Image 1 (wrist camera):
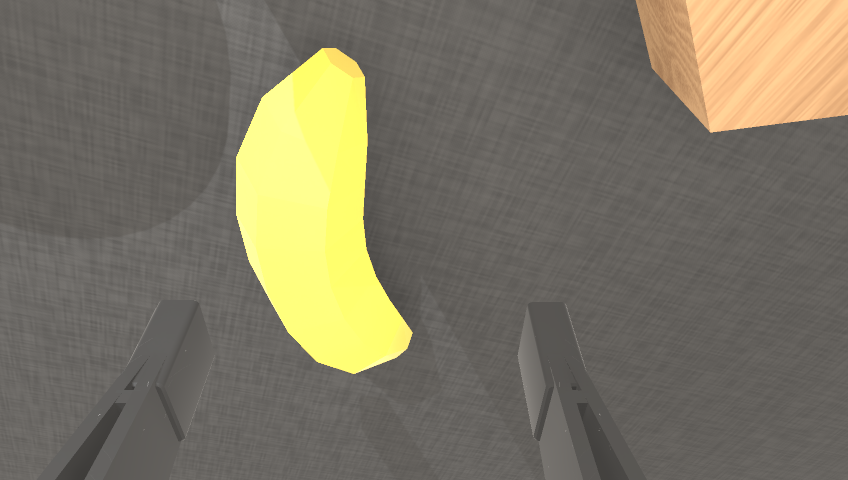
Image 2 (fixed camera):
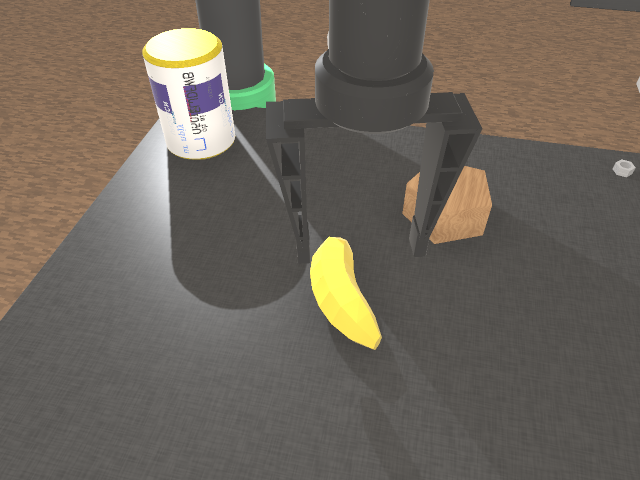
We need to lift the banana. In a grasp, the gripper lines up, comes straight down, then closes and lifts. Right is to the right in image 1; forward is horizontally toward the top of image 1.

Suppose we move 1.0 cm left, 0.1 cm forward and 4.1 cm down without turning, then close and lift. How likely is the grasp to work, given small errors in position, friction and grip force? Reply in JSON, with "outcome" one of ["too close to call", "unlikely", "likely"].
{"outcome": "likely"}
